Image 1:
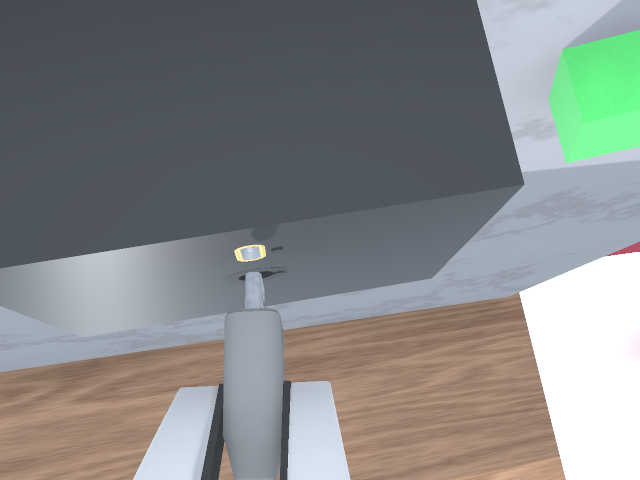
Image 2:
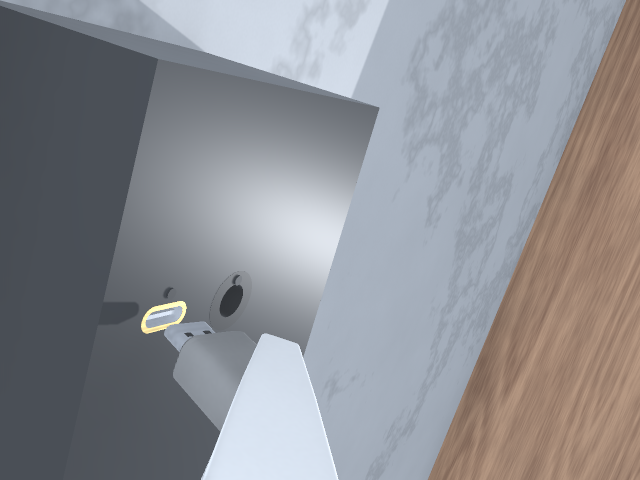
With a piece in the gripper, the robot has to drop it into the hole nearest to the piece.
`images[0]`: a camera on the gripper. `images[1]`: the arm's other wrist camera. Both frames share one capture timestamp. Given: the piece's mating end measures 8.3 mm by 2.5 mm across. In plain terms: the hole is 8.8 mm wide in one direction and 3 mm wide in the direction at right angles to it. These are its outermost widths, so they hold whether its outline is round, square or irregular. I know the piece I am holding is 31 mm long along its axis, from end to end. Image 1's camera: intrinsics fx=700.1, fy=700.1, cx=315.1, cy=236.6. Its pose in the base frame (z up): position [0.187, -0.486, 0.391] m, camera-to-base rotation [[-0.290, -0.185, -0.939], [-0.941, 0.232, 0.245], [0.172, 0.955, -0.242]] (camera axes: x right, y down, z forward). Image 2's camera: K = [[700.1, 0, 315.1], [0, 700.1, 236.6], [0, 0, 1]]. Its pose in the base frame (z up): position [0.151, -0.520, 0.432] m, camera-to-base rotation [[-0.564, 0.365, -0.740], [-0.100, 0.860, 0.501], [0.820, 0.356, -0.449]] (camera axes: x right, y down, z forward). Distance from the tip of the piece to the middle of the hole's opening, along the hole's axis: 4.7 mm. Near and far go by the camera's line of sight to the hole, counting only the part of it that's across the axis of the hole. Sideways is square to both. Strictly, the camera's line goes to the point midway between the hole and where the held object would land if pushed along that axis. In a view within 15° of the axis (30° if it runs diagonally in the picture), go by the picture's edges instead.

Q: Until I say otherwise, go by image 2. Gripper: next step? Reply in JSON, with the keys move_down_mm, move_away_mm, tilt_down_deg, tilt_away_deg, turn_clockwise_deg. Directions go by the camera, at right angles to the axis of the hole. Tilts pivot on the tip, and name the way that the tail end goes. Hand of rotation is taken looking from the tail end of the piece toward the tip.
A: {"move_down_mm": 0.0, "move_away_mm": 0.0, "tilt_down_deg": -13, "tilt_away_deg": 8, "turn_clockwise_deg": 1}

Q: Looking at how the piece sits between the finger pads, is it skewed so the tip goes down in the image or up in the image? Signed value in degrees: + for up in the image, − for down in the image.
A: 0.0
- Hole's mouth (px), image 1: [250, 253]
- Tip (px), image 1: [255, 281]
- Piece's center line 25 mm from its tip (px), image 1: [255, 441]
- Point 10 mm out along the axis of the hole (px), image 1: [260, 314]
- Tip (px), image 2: [184, 328]
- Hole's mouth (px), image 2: [164, 316]
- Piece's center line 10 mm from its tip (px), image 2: [219, 364]
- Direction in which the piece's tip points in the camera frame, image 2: [-0.64, -0.48, 0.59]
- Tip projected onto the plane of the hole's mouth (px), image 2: [164, 316]
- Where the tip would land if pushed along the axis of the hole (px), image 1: [250, 253]

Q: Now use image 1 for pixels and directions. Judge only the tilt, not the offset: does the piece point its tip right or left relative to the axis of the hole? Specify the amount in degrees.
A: Right, 7.9°

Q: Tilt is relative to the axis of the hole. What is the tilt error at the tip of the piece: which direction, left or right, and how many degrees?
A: Right, 7.9°

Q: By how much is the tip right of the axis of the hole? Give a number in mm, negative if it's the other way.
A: 0
